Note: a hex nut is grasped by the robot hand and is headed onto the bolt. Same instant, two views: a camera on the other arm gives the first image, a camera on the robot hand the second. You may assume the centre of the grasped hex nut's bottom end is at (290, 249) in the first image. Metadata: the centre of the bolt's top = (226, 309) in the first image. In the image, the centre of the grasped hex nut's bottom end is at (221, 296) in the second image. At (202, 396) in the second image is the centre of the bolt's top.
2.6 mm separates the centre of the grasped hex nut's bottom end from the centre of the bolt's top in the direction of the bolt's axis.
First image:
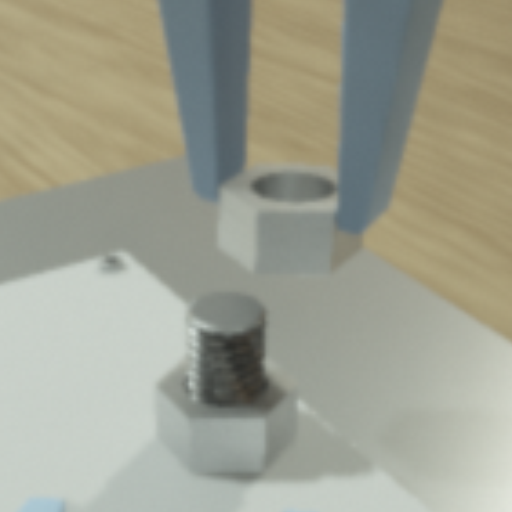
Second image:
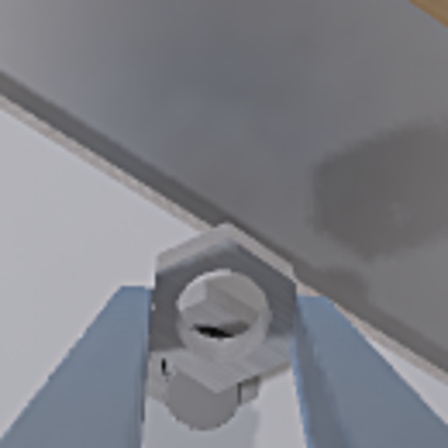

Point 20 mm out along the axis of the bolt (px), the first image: (226, 183)
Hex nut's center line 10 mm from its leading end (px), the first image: (293, 188)
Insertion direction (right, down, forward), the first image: [0.04, 0.81, 0.59]
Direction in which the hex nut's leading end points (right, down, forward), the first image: [0.01, 0.84, 0.55]
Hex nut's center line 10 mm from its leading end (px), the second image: (222, 316)
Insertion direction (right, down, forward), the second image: [-0.01, -0.29, 0.96]
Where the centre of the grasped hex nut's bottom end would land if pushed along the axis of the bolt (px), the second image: (220, 290)
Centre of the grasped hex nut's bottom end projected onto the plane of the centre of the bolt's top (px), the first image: (289, 264)

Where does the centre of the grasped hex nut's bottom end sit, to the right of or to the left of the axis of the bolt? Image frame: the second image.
Right

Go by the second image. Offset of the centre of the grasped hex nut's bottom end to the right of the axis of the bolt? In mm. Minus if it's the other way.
3.4

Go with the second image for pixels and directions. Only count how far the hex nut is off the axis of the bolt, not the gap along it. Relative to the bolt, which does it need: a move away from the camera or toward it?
away

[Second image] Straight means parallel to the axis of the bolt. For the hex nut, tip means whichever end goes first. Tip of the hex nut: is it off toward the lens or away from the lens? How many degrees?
Away from the lens, 3°

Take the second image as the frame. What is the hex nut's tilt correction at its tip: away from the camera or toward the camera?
The tip needs 3° toward the camera.
